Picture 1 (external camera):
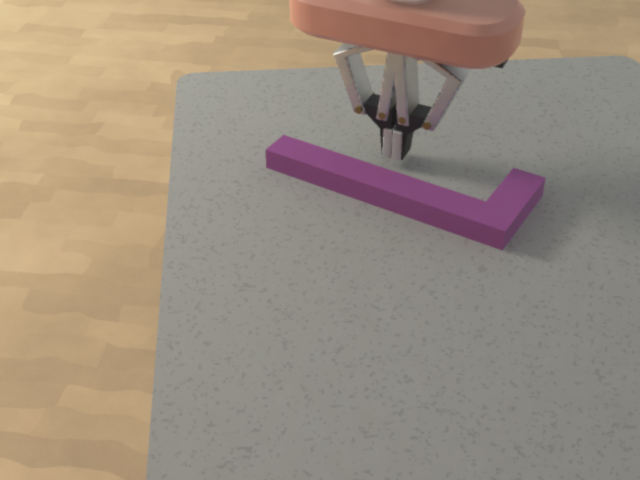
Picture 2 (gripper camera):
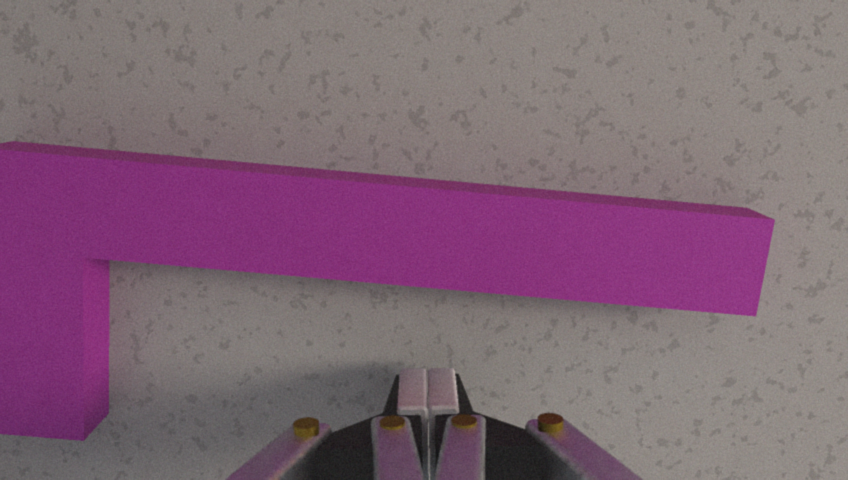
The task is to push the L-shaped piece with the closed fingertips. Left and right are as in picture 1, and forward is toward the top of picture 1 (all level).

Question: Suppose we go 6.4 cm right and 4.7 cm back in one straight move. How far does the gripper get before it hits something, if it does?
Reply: About 6.3 cm
